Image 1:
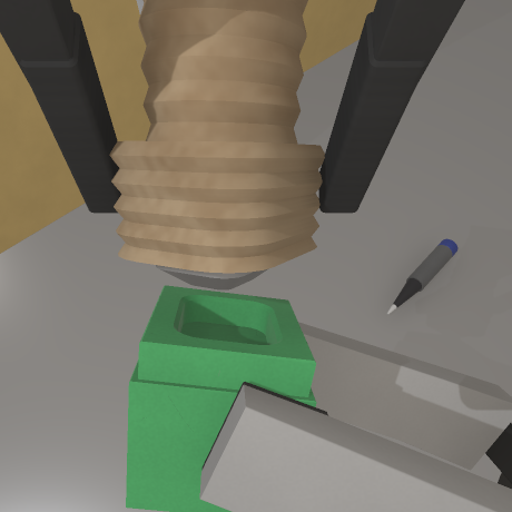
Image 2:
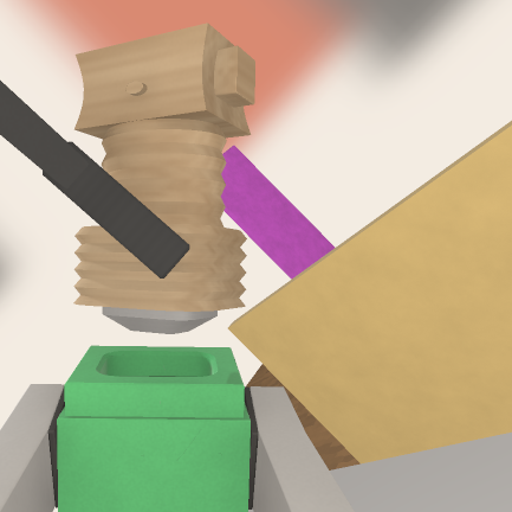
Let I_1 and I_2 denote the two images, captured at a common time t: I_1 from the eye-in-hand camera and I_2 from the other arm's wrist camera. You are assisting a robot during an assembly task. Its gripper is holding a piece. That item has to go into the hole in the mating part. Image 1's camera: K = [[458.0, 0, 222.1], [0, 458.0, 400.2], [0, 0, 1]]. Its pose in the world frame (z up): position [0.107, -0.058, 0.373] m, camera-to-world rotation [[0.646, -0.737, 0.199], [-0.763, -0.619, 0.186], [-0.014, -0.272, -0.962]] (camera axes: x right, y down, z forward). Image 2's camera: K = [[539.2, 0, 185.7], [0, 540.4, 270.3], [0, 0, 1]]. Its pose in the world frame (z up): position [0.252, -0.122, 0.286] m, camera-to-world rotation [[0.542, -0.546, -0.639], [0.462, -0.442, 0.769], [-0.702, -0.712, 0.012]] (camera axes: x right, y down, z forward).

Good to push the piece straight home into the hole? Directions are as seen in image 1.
No. Swing the piece's back end 6.1° to the right, pivoting on its tip. Roll it 30.6° anticlockwise, as seen from its back end. Shift the piece 0.23 cm to the right. Then slide it straight in.
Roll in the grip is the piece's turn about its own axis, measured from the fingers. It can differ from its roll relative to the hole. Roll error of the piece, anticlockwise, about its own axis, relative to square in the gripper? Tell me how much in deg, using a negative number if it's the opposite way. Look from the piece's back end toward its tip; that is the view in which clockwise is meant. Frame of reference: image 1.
-30.6
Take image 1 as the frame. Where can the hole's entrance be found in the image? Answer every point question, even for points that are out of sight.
(227, 317)
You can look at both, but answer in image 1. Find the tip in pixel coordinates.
(222, 280)
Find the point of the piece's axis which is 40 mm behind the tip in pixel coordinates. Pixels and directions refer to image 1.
(225, 60)
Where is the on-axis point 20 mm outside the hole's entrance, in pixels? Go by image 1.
(239, 226)
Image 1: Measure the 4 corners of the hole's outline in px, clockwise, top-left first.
(185, 294), (268, 303), (280, 345), (175, 333)
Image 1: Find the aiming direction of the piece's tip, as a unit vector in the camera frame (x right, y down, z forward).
[-0.01, 0.88, 0.48]
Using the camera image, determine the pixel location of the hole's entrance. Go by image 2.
(158, 362)
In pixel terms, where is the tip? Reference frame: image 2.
(159, 330)
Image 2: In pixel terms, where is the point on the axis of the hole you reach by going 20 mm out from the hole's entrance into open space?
(158, 287)
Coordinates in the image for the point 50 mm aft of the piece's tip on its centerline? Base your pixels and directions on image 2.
(163, 141)
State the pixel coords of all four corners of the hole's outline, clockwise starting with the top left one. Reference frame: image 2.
(108, 351), (210, 352), (215, 376), (96, 374)
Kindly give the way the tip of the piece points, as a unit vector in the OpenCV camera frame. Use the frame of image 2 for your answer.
[-0.02, 1.00, 0.01]
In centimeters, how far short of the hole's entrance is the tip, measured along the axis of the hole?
0.81 cm
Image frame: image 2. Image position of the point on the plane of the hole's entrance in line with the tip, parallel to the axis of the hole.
(159, 360)
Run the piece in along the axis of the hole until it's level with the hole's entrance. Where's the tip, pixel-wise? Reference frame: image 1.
(218, 315)
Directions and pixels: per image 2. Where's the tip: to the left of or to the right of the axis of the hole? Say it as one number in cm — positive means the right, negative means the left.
0.04
